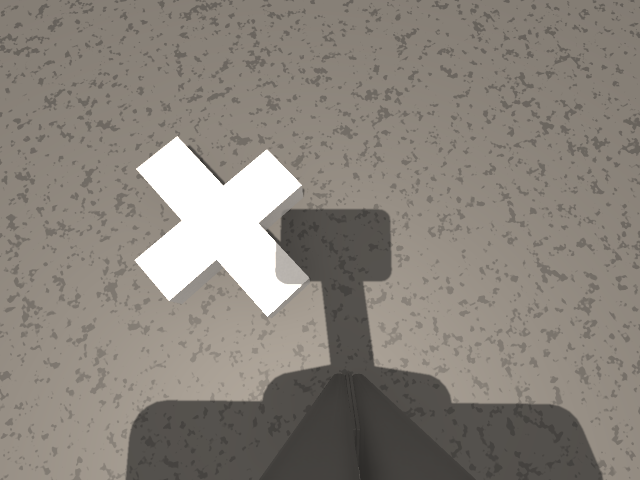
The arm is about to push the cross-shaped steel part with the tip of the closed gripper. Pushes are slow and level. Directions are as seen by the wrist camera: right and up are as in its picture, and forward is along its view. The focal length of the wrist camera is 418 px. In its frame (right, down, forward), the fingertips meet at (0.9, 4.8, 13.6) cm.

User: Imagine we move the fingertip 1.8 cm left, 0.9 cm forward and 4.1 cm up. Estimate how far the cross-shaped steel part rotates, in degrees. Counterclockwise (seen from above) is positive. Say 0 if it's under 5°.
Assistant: 11

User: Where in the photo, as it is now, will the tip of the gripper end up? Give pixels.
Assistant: (293, 259)

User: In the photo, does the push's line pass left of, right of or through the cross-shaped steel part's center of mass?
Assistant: Right of it
